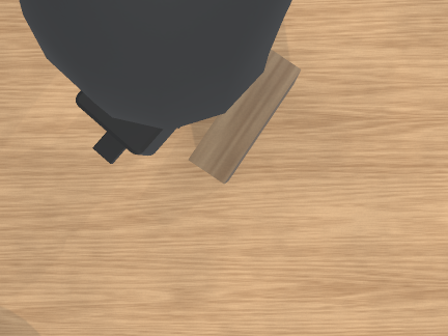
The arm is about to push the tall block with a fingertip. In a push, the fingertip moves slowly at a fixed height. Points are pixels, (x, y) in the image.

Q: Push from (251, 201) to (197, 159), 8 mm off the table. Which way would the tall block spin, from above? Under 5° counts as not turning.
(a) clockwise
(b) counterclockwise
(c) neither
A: a
